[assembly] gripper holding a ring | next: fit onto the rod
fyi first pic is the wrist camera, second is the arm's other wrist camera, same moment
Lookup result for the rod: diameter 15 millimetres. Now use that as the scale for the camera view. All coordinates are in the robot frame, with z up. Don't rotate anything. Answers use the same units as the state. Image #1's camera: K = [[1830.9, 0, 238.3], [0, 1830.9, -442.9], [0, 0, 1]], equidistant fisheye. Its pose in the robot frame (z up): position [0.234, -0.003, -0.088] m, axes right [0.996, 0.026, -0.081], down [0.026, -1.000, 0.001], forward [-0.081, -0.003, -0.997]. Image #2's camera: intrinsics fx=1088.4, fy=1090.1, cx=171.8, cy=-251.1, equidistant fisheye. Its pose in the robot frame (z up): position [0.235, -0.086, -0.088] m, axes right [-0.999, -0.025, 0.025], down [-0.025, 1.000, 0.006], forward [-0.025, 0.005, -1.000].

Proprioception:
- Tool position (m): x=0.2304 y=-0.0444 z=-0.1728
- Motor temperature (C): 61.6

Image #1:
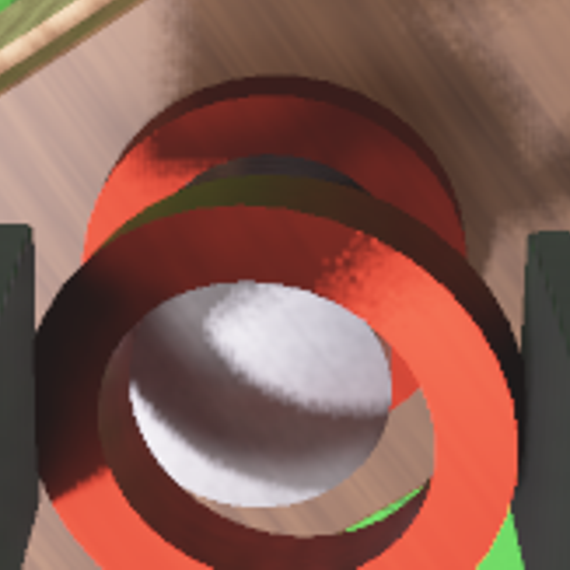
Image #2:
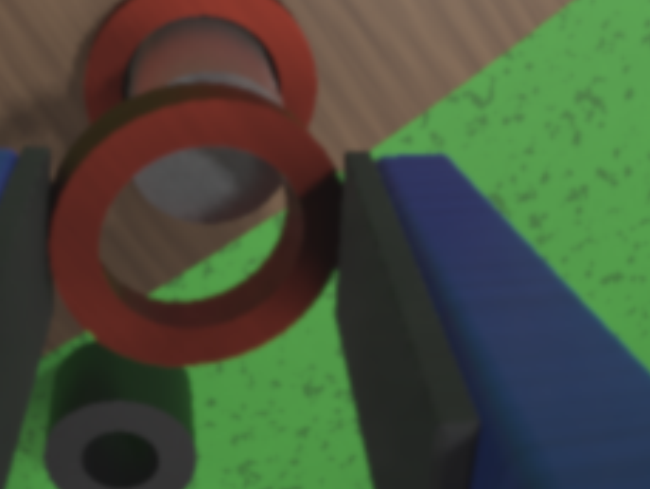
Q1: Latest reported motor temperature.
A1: 61.6 C
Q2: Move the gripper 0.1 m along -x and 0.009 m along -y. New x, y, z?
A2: x=0.1304 y=-0.0534 z=-0.1728
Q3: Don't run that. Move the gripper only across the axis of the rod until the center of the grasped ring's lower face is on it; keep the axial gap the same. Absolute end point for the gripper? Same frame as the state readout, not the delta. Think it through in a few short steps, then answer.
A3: Now at x=0.2304 y=-0.0444 z=-0.1728
Move by x=-0.0021 y=-0.0033 z=0.0000
x: 0.2304 - 0.0021 = 0.2283
y: -0.0444 - 0.0033 = -0.0477
z: -0.1728 + 0.0000 = -0.1728
=> x=0.2283 y=-0.0477 z=-0.1728
